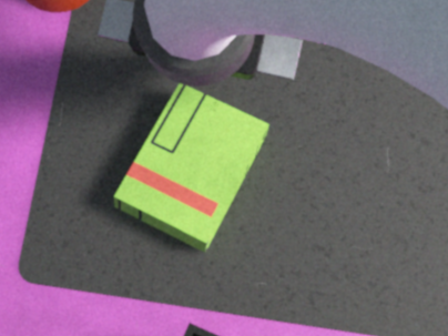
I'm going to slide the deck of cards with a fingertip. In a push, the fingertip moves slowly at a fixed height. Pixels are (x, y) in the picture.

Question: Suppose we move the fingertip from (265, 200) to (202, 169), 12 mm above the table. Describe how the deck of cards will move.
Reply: It slides along with almost no turn.
